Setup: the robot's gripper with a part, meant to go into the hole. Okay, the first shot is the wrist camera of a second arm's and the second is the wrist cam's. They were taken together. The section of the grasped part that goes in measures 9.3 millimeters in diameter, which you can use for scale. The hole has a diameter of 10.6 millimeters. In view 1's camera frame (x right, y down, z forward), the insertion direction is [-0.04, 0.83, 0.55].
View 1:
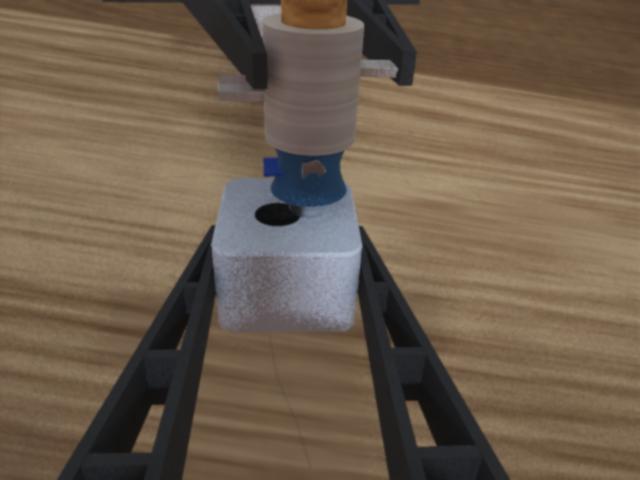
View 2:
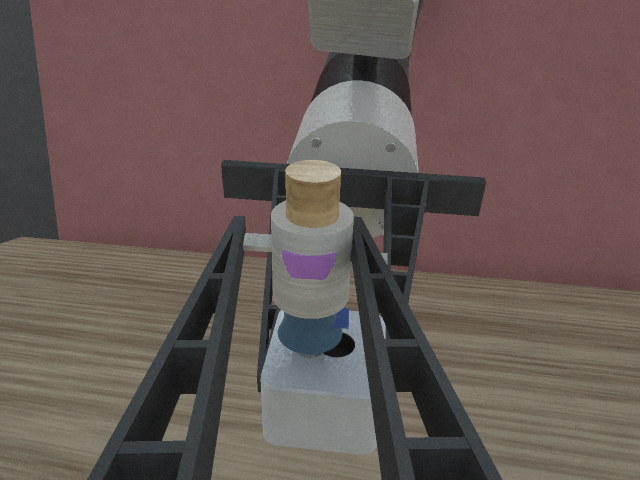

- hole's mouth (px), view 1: [277, 214]
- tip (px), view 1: [308, 208]
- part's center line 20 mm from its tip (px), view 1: [310, 130]
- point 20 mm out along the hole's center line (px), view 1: [277, 135]
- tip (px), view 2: [309, 347]
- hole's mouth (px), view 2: [335, 343]
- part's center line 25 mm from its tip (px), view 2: [311, 275]
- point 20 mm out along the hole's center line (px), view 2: [338, 287]
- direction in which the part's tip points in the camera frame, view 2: [-0.03, 0.86, 0.52]
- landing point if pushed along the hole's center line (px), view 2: [309, 347]
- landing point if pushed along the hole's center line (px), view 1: [308, 209]

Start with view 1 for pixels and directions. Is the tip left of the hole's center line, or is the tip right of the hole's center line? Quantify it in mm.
right, 7.3 mm

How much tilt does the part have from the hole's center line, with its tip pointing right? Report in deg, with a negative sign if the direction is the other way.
0

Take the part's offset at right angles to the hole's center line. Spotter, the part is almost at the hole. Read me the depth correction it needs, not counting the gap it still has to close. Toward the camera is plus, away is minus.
+2.6 mm

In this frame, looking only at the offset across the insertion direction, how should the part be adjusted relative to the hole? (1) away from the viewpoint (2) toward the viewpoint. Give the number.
2

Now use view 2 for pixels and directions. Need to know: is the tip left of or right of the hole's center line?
left
